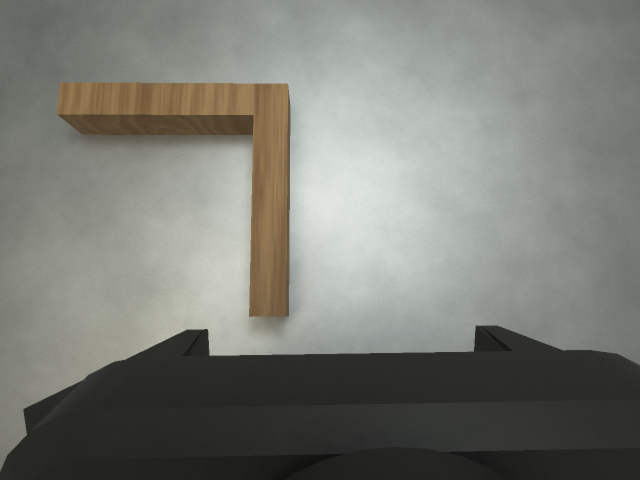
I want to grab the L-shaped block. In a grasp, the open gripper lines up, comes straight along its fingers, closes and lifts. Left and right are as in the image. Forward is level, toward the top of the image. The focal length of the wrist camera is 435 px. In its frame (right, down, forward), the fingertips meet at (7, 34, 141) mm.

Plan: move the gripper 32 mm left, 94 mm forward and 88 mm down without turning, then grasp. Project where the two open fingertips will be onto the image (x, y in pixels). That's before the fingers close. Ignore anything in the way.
(194, 160) and (348, 160)

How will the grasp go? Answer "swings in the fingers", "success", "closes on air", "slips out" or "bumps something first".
success

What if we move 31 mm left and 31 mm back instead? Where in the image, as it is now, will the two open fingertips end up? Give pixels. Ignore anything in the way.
(102, 451) and (380, 446)

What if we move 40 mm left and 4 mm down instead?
(92, 346) and (351, 342)
